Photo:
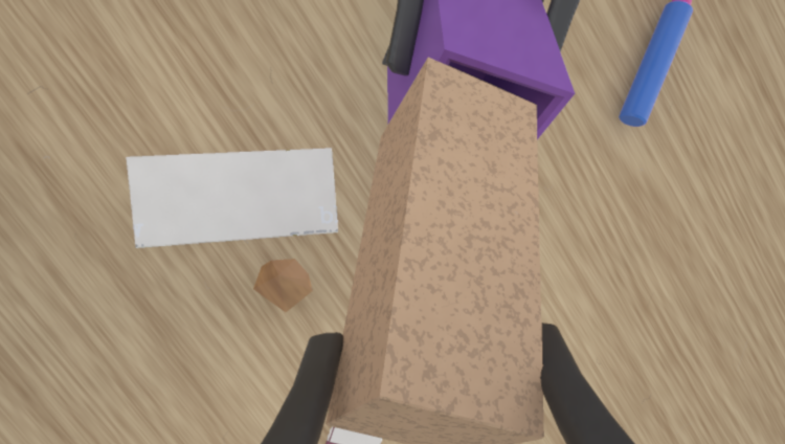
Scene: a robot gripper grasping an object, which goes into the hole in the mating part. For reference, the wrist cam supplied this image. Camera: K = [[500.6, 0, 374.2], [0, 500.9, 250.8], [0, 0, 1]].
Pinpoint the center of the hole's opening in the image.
x=475, y=127
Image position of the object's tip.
x=453, y=121
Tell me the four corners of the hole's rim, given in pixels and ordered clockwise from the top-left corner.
x=450, y=64, x=556, y=100, x=495, y=177, x=403, y=152
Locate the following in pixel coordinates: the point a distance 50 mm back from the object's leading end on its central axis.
x=438, y=285
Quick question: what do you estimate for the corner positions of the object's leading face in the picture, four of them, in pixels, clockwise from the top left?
x=428, y=56, x=536, y=104, x=473, y=172, x=381, y=135
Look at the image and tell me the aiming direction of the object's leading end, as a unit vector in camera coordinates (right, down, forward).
[0.15, -0.85, 0.51]
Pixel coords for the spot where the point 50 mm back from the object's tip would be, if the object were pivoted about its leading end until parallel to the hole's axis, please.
x=474, y=278
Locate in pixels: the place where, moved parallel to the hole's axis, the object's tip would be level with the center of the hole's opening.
x=451, y=101
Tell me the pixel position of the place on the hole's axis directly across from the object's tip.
x=478, y=146
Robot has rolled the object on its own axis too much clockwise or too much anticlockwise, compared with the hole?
clockwise
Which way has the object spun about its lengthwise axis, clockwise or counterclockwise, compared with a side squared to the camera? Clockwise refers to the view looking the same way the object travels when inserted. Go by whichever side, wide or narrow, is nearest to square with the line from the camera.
clockwise
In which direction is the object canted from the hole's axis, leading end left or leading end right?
right
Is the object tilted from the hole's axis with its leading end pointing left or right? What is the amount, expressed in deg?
right, 9.1 deg
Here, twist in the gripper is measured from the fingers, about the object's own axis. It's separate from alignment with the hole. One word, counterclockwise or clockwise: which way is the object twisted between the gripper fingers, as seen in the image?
clockwise
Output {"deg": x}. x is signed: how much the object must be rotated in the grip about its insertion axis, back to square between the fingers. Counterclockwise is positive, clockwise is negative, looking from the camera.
{"deg": 28.1}
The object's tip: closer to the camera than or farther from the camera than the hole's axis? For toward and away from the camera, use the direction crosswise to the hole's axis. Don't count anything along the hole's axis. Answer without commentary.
closer
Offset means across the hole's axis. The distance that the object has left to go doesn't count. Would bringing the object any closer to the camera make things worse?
Yes
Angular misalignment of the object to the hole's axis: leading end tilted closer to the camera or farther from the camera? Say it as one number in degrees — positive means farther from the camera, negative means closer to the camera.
-2.3
